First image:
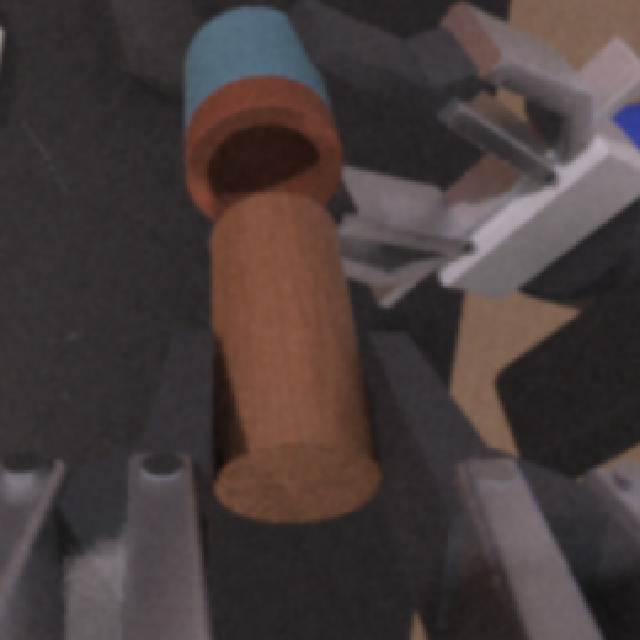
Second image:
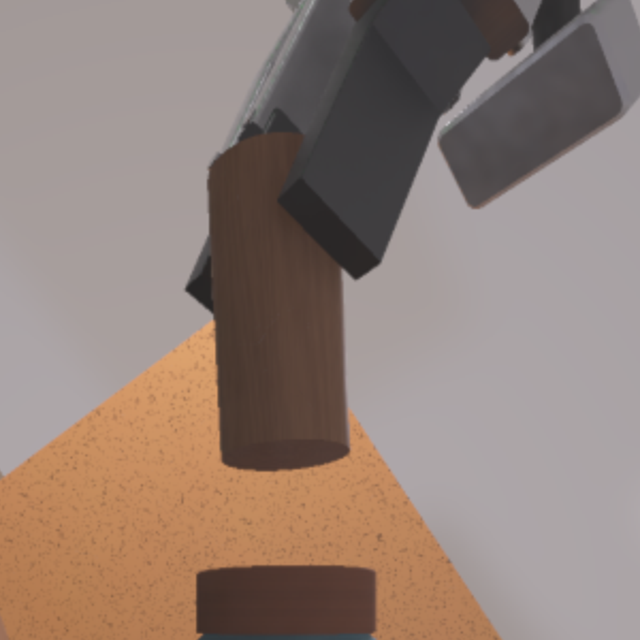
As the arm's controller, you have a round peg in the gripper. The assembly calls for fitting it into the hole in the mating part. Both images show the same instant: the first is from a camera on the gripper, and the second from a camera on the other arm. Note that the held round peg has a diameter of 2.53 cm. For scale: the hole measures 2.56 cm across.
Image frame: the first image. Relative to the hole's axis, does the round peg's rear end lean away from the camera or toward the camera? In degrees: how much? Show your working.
If it were straight, the round peg would be seen about 42° from end-on
It's seen about 44° from end-on
Its rear end leans 44 - 42 = 2° away from the camera, so its tip points toward the camera
=> Away, 2°
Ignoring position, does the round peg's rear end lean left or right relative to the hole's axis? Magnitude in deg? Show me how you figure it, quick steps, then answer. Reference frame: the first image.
Tip at [273, 241]
50 mm back along its center line: [295, 464]
If it were straight, that would be at [302, 457]
The difference has a component of 8.3 px left
At about 6.47 px/mm, that's 8.3 / 6.47 = 1.3 mm
Its rear end leans asin(1.3 / 50) = 1° that way, so its tip points right
=> Left, 1°
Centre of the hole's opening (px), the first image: [264, 173]
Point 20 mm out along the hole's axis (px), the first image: [272, 232]
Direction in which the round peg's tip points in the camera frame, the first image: [-0.01, -0.74, 0.68]
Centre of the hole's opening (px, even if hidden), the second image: [285, 572]
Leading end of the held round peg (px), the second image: [284, 456]
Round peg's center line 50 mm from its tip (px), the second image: [272, 199]
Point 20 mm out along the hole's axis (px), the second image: [284, 470]
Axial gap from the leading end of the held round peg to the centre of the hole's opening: 22.7 mm
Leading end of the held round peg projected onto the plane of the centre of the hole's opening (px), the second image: [285, 572]
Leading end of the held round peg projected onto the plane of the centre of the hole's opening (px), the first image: [264, 173]
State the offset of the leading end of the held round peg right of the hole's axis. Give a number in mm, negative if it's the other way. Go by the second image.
0.0
